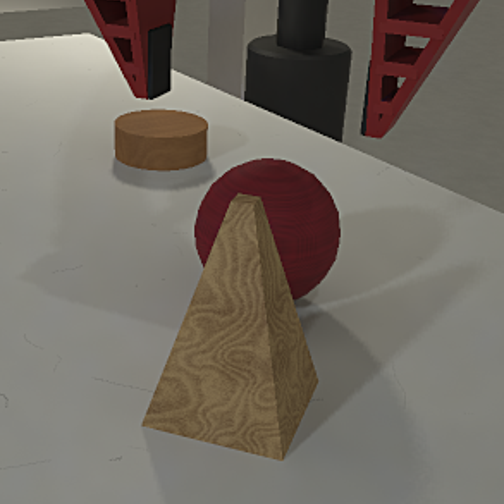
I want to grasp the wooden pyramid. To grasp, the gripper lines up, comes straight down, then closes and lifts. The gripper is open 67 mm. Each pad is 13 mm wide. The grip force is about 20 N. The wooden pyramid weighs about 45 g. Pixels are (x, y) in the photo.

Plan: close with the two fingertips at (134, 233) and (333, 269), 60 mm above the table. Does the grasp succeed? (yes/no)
yes
